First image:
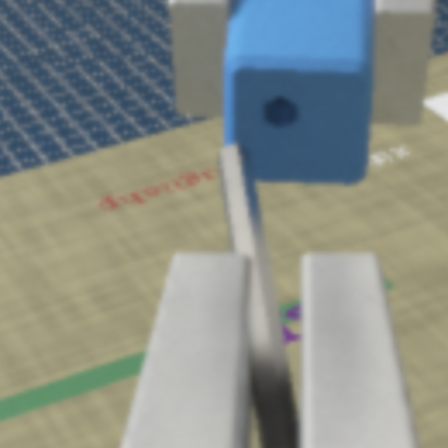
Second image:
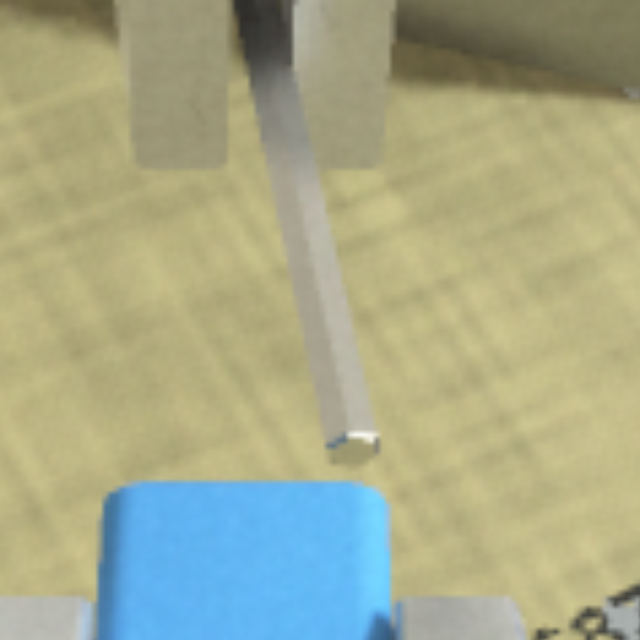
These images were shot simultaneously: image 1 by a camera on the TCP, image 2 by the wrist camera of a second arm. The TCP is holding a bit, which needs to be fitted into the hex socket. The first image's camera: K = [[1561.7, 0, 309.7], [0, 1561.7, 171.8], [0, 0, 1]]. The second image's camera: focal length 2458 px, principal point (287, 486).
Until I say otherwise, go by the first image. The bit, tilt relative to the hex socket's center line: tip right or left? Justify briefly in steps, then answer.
Tip at (233, 156)
30 mm back along its center line: (271, 383)
If it were straight, that would be at (207, 402)
The difference has a component of 62.2 px right
At about 13.68 px/mm, that's 62.2 / 13.68 = 4.5 mm
Its rear end leans asin(4.5 / 30) = 9° that way, so its tip points left
So: left

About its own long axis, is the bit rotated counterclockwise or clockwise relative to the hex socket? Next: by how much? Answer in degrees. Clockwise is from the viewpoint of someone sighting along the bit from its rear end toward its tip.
Hard to tell from this view: somewhere between 24 deg clockwise and 6 deg counterclockwise. A closer look or another angle would help.

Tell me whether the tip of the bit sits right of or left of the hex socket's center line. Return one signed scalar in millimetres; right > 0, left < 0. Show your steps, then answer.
Tip at (233, 156), hex socket at (280, 112)
Gap along the axis ≈ 6.5 mm
Pushed straight in, it lands at (238, 113)
Its miss has a component of 41.8 px left
Scale that way ≈ 10.9 px/mm
Offset = 41.8 / 10.9 = 3.8 mm
So: -3.8

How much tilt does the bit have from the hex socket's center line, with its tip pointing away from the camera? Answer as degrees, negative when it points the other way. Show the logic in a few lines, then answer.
Tip at (233, 156)
30 mm back along its center line: (271, 383)
If it were straight, that would be at (207, 402)
The difference has a component of 20.0 px closer to the camera
At about 9.64 px/mm, that's 20.0 / 9.64 = 2.1 mm
Its rear end leans asin(2.1 / 30) = 4° that way, so its tip points farther from the camera
So: 4
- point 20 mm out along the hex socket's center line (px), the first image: (270, 254)
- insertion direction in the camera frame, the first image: [0.03, -0.61, 0.79]
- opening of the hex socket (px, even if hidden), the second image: (278, 546)
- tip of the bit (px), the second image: (354, 452)
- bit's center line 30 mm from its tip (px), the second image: (266, 50)
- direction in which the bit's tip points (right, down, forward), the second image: [0.16, 0.78, -0.60]
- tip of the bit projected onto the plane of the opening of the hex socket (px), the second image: (356, 551)
